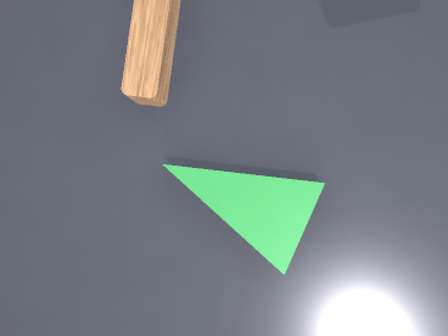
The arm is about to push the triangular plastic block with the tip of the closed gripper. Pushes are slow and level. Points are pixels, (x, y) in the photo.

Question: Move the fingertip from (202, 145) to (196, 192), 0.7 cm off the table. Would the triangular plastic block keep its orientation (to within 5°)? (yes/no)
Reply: no
